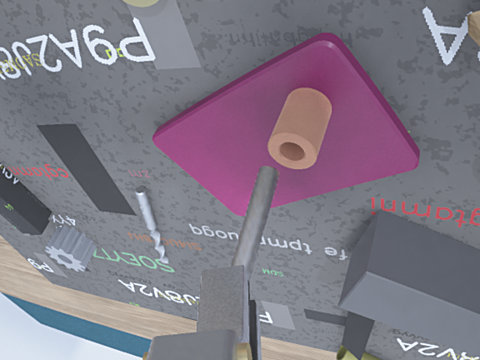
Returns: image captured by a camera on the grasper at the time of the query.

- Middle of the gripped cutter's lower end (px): x=269, y=170
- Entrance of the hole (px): x=291, y=152
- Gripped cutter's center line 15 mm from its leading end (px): x=254, y=221
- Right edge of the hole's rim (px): x=303, y=157
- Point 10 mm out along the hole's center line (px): x=281, y=180
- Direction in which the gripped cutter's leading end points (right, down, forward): [0.27, -0.92, 0.28]
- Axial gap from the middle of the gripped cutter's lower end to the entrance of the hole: 7.0 mm
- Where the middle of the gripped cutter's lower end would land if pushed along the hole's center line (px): x=277, y=151

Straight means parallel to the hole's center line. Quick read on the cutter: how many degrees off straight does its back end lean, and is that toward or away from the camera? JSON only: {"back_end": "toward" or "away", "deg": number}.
{"back_end": "away", "deg": 9}

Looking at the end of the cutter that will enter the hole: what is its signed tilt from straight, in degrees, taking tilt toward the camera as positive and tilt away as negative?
9°

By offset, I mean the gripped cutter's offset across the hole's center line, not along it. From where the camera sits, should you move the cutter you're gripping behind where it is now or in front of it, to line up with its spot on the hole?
In front

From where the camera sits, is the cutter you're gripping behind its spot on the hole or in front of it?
Behind

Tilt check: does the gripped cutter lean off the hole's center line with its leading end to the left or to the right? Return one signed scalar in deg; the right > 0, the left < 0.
-5

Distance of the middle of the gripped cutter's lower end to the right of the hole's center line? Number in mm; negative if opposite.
-3.6

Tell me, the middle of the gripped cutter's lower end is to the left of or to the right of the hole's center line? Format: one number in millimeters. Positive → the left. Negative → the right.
+3.6
